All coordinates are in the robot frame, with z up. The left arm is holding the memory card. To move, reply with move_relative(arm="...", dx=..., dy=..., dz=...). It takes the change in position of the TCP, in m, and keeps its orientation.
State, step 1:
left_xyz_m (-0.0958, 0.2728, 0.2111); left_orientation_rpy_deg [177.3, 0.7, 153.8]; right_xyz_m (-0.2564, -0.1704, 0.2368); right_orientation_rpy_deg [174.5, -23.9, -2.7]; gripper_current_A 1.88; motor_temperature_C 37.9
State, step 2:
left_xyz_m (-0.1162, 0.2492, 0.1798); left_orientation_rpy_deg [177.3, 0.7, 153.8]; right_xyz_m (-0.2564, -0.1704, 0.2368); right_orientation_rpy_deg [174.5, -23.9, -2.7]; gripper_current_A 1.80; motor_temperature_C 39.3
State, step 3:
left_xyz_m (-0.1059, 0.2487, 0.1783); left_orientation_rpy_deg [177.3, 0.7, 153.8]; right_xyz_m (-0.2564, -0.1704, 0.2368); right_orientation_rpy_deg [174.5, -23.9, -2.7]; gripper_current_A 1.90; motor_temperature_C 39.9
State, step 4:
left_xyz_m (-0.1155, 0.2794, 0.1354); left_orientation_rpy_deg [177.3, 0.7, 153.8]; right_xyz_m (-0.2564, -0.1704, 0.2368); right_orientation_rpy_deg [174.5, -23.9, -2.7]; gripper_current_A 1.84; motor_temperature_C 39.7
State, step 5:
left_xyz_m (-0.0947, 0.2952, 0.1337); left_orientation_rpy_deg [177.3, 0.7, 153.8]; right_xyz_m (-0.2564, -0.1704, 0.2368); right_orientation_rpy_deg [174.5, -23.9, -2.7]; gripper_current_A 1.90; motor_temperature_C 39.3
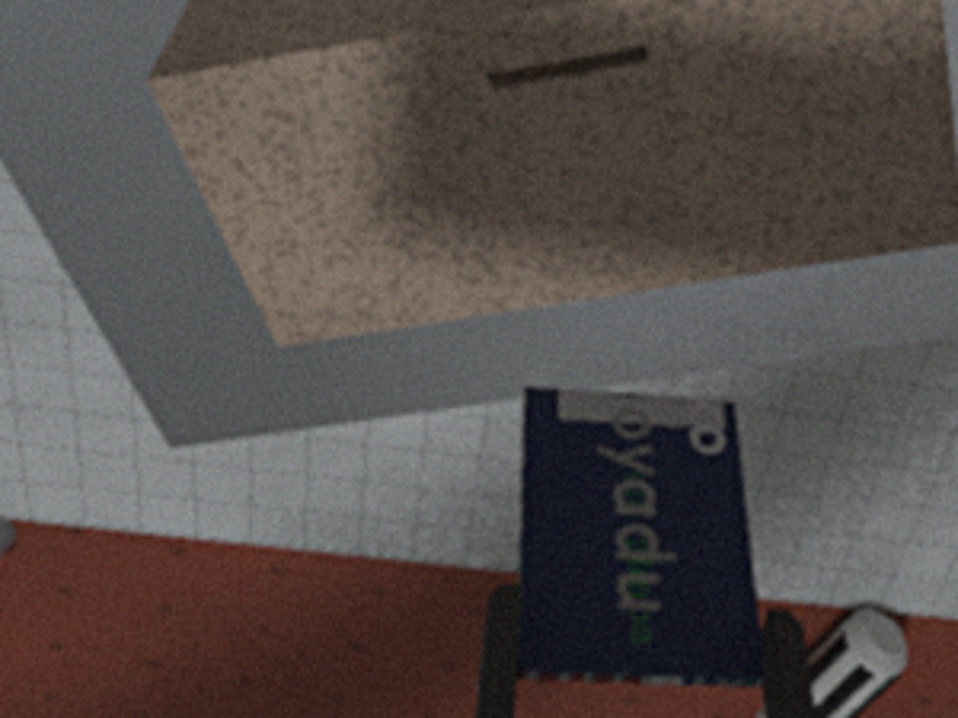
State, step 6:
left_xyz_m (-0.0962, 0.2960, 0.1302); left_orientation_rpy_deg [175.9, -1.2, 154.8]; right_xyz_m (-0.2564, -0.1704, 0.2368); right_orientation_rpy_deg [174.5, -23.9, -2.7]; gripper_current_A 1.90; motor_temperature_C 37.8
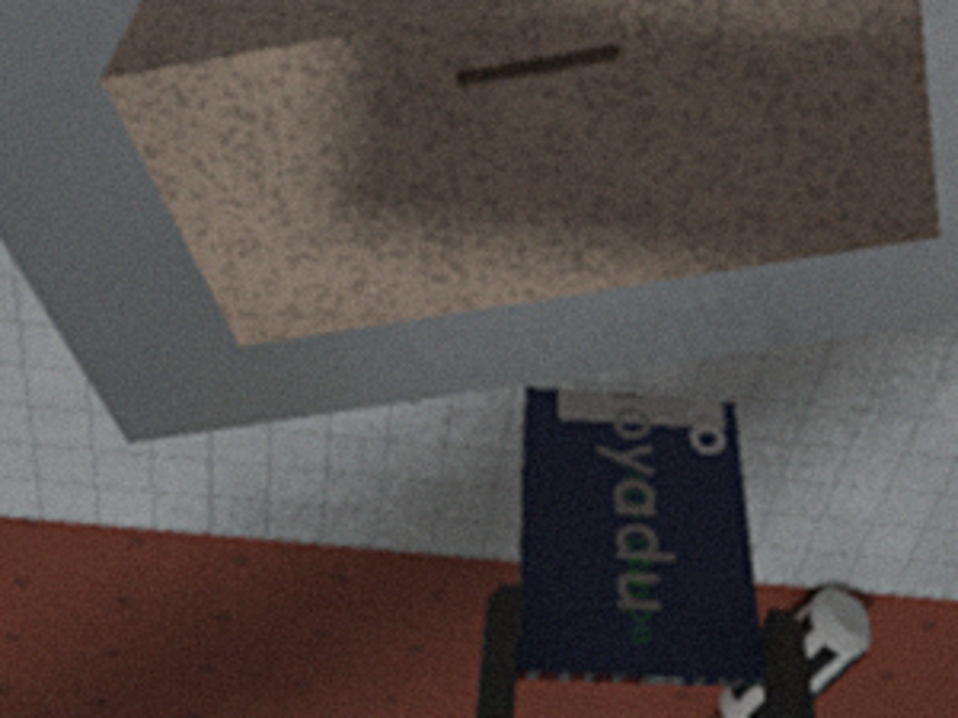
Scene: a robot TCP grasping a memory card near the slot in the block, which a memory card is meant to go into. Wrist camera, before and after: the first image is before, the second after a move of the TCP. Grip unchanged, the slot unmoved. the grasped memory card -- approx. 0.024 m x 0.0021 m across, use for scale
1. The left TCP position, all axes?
(-0.0962, 0.2960, 0.1302)
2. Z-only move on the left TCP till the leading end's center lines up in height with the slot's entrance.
move_relative(arm="left", dx=0.0000, dy=0.0000, dz=-0.0610)
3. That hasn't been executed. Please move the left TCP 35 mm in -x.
move_relative(arm="left", dx=-0.0350, dy=0.0000, dz=0.0000)
